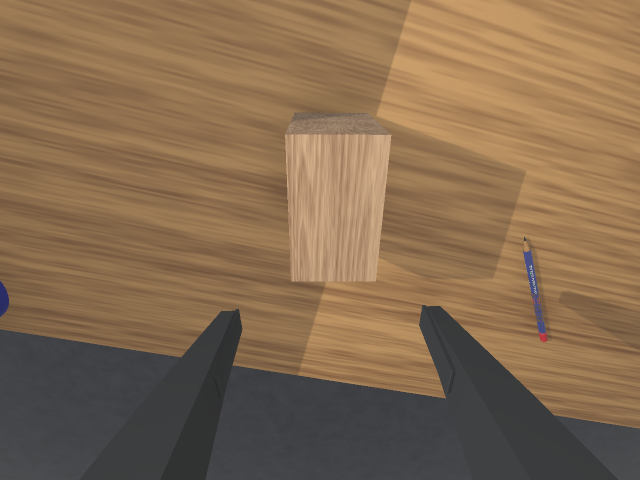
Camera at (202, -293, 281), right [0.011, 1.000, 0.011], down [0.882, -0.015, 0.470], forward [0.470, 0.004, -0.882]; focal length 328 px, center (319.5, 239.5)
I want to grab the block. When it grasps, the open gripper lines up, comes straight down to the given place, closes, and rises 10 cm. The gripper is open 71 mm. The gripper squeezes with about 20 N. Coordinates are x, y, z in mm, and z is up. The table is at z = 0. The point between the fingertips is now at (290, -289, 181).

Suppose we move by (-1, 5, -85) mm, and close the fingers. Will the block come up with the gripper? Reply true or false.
false

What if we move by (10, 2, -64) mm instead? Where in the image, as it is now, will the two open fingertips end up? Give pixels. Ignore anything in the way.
(268, 257) and (390, 255)

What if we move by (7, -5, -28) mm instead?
(242, 291) and (390, 287)

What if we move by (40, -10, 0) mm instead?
(229, 387) and (386, 383)

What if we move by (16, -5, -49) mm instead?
(253, 280) and (382, 277)
